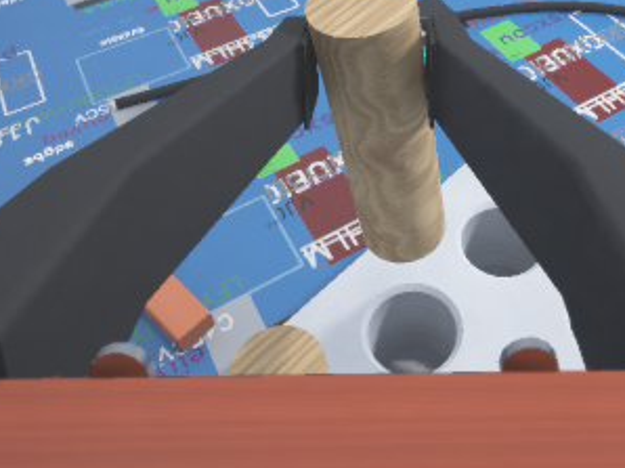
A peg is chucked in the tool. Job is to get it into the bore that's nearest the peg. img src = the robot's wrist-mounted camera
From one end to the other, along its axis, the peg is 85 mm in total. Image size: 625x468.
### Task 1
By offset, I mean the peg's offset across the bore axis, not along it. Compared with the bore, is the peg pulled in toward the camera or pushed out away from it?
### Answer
Pushed out
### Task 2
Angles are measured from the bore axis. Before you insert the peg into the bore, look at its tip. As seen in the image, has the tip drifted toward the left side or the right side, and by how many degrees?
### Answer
The right side, 4 degrees
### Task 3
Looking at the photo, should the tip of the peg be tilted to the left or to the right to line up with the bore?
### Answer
To the left.
